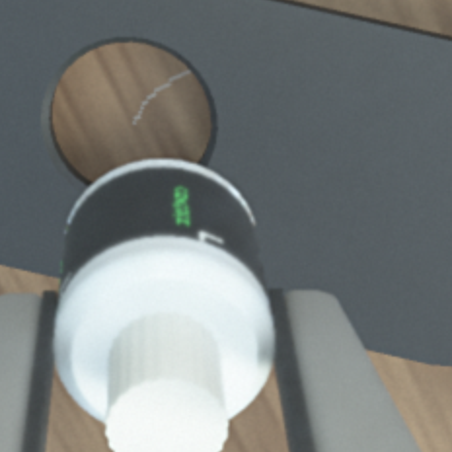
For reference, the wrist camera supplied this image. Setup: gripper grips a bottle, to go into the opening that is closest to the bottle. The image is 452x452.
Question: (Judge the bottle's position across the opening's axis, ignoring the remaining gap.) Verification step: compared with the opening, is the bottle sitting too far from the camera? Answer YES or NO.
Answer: NO
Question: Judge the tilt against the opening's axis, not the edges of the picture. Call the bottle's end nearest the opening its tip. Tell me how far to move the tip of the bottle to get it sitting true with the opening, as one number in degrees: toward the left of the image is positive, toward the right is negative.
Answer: -8°
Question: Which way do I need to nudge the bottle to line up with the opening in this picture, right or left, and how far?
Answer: Left, 9.3 mm
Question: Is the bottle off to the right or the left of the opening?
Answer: It's off to the right.
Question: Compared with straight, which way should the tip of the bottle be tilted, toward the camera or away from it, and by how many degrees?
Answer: Away from the camera, 4°
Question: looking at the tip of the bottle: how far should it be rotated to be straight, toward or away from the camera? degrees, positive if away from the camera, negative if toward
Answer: +4°
